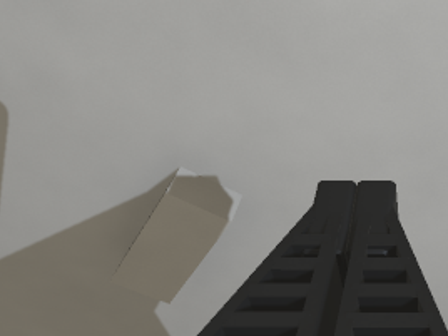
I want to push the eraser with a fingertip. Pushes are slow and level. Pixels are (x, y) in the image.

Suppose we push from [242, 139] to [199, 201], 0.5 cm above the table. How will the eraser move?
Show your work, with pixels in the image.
In the image, it goes mostly down.
The center of mass is at [174, 239].
The push's line passes through the center of mass.
Pushing down, through the center of mass, slides it with almost no turn.
Answer: It slides along with almost no turn.
